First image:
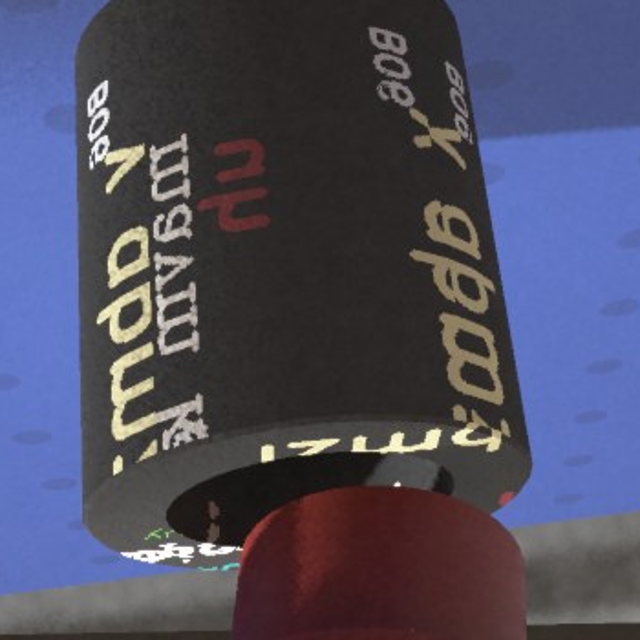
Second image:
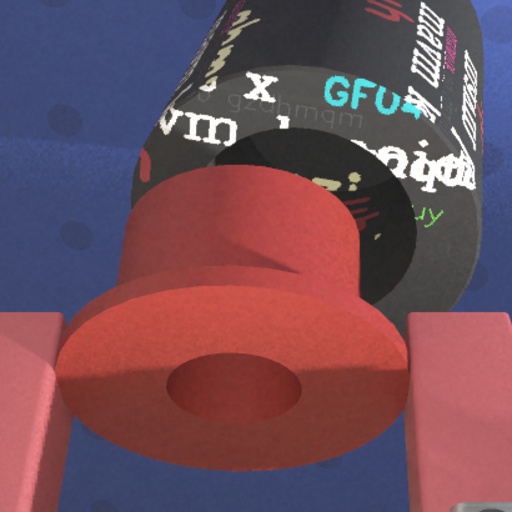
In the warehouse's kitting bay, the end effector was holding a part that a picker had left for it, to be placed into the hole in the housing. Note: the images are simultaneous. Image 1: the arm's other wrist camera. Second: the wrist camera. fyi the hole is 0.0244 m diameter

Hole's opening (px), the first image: [312, 503]
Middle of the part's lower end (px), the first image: [382, 569]
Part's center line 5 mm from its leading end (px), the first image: [380, 623]
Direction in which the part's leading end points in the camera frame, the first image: [0.00, -0.66, 0.75]
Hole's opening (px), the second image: [302, 228]
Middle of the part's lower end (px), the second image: [242, 243]
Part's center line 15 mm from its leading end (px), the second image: [235, 371]
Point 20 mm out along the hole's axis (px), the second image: [269, 349]
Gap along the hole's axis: 5.9 mm
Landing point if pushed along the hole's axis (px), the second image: [253, 212]
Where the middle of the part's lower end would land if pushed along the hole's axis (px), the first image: [374, 500]
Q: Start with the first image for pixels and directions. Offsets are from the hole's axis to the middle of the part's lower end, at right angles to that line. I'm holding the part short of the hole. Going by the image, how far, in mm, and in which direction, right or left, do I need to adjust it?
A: 5.3 mm, left
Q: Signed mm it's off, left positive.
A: -5.3 mm
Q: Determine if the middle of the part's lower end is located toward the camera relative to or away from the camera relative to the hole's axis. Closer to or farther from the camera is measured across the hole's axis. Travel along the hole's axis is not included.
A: Away
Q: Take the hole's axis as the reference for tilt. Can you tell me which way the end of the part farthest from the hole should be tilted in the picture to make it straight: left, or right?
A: Right
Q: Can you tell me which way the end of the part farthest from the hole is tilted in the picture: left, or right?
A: Left
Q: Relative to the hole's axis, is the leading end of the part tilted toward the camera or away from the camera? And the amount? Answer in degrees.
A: Away, 17°
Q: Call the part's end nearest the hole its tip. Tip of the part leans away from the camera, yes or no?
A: Yes
